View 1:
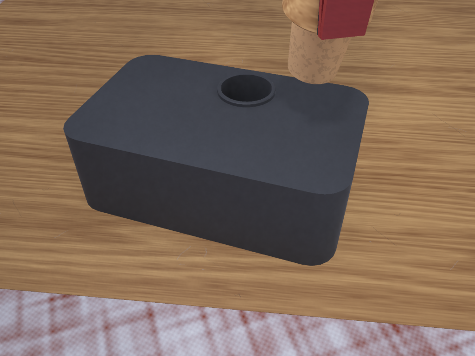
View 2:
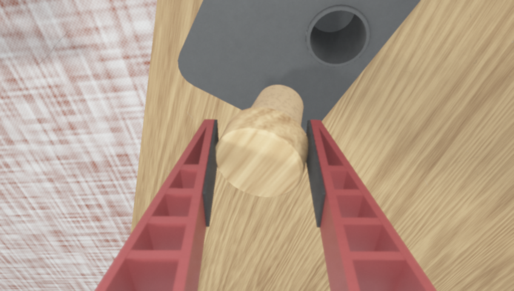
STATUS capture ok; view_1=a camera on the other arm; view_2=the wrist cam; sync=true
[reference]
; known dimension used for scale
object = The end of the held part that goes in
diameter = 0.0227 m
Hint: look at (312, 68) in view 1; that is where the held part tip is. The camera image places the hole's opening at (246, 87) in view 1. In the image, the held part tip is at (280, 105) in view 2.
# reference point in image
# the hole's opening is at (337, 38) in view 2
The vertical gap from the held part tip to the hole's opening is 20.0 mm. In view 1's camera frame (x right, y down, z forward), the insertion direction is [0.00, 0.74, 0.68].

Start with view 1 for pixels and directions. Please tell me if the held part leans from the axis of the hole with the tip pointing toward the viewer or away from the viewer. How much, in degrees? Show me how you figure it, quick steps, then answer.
If it were straight, the held part would be seen about 62° from end-on
It's seen about 54° from end-on
Its tail end leans 62 - 54 = 8° toward the viewer, so its tip points away from the viewer
So: 8 degrees away
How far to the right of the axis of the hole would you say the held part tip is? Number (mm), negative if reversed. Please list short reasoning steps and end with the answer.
Tip at (312, 68), hole at (246, 87)
Gap along the axis ≈ 20.0 mm
Pushed straight in, it lands at (306, 110)
Its miss has a component of 61.9 px to the right
Scale that way ≈ 2.27 px/mm
Offset = 61.9 / 2.27 = 27.3 mm
So: 27.3
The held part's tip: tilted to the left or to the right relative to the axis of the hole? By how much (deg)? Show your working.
Tip at (312, 68)
10 mm back along its center line: (317, 46)
If it were straight, that would be at (315, 44)
The difference has a component of 2.4 px to the right
At about 2.65 px/mm, that's 2.4 / 2.65 = 0.9 mm
Its tail end leans asin(0.9 / 10) = 5° that way, so its tip points to the left
So: 5 degrees left
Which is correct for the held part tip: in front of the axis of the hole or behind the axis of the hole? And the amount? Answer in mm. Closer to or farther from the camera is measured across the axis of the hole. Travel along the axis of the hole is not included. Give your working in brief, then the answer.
View 1: tip at (312, 68), hole at (246, 87)
View 2: tip at (280, 105), hole at (337, 38)
Let g be the gap along the axis, d the offset away from view 1's camera, and s the offset to the right in view 1
s ≈ 27.3 mm
In view 1 it looks 7.9 mm out along the axis: 0.86 g + 0.52 d - 0.04 s = 7.9
In view 2 it looks -28.7 mm across the axis (right is positive): 0.82 d - 0.57 s = -28.7
Solving: g = 20.1 mm, d = -16.0 mm
So: 16.0 mm in front
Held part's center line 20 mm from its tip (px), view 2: (269, 134)
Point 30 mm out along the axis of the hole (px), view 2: (344, 70)
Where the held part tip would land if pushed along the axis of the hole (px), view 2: (281, 82)
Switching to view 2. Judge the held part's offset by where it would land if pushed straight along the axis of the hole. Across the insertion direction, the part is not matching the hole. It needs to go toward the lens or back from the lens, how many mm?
Toward the lens, 18.7 mm.
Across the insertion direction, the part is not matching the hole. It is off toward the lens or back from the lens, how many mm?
Back from the lens, 18.7 mm.
